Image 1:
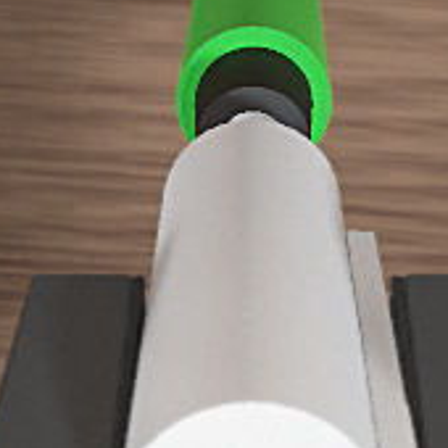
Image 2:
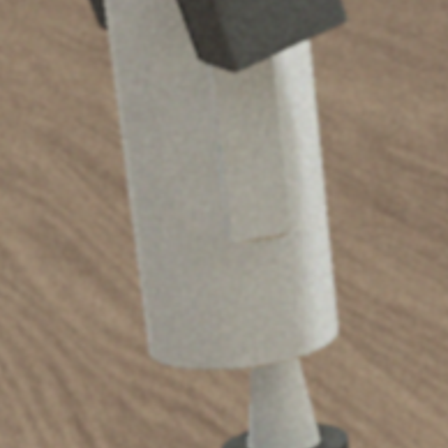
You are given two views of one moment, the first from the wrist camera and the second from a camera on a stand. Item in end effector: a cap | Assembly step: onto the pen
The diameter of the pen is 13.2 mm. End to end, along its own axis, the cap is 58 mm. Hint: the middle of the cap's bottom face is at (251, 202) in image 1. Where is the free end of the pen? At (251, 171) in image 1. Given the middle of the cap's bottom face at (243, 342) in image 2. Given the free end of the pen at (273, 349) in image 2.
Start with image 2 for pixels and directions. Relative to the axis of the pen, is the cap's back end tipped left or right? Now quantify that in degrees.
0 degrees
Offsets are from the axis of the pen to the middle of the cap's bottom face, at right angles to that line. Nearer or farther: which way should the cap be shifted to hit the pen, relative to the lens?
Farther
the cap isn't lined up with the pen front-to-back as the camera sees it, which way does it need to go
back, away from the camera
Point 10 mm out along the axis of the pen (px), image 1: (250, 208)
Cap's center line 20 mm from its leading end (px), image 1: (251, 285)
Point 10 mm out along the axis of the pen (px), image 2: (261, 242)
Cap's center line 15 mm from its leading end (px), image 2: (225, 180)
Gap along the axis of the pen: 1.2 mm
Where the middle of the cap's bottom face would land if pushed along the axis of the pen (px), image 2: (244, 355)
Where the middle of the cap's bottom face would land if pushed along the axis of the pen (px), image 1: (251, 198)
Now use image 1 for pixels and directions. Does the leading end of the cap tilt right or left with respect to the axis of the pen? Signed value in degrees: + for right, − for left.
-1
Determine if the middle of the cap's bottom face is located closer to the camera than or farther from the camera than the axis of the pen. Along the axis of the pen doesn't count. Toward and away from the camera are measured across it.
Farther
